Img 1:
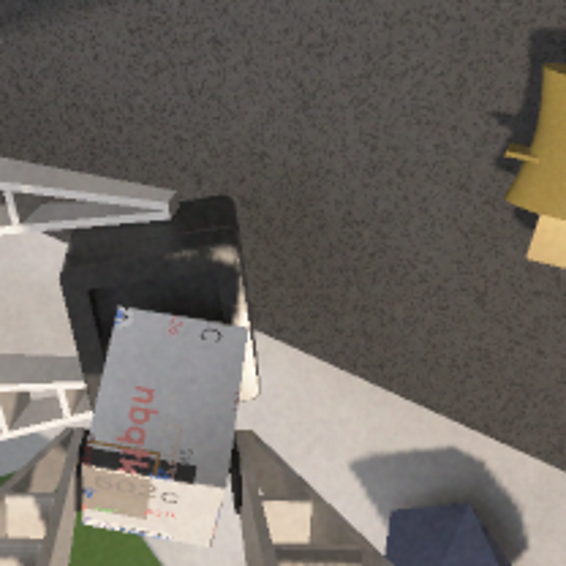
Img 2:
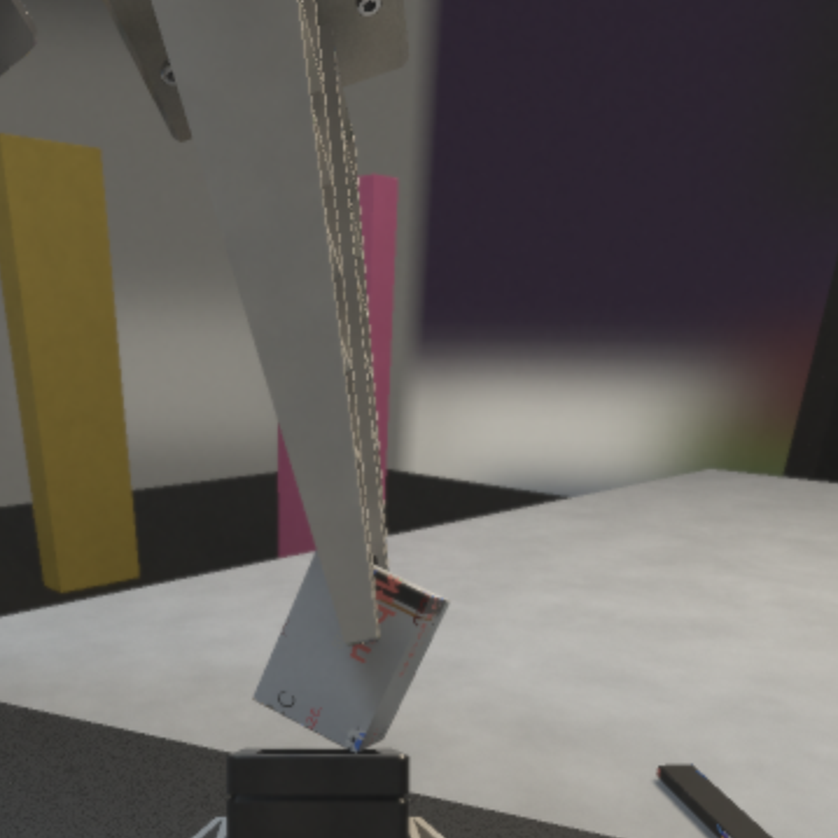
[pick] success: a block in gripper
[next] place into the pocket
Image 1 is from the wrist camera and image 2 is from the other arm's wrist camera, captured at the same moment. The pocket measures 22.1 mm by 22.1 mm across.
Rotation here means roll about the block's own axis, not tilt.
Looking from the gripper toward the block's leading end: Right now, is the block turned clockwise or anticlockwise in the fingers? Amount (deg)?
3° clockwise
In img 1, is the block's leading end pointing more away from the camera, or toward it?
Away
